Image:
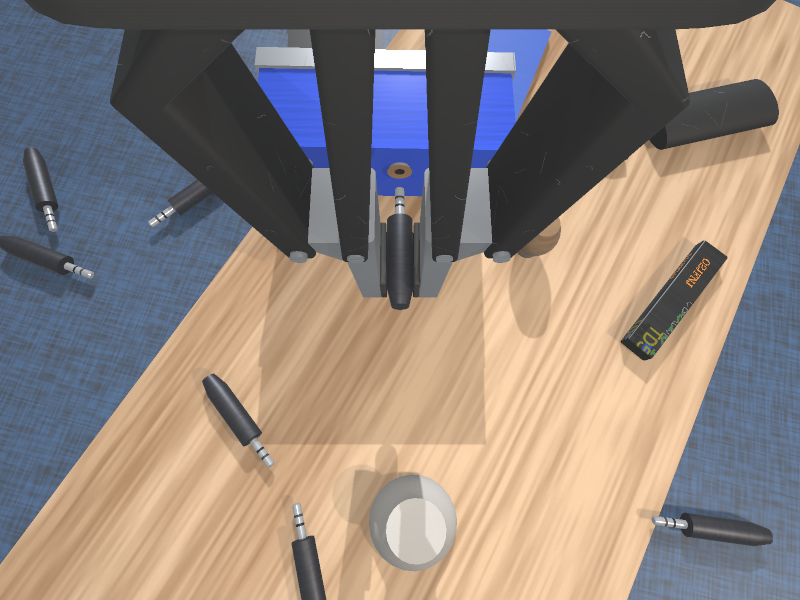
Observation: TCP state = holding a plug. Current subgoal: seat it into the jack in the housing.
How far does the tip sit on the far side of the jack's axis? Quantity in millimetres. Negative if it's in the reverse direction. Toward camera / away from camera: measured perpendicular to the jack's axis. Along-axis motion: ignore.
+0.2
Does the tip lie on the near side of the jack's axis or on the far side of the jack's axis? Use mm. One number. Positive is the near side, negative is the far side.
-0.2
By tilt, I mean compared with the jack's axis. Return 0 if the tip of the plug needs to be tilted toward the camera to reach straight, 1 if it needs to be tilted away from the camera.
0
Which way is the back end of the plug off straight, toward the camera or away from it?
Toward the camera, by 5°.
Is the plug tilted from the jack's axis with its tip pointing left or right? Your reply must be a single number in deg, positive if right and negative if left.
0
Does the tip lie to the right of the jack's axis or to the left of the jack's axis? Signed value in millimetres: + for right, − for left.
0.0
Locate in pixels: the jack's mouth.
x=399, y=171
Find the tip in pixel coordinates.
x=399, y=188
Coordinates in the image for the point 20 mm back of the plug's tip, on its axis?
x=399, y=234
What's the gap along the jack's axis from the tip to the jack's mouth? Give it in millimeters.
7.2 mm
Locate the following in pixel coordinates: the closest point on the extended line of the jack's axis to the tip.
x=399, y=188
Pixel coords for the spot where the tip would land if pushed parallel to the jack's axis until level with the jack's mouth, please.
x=399, y=172
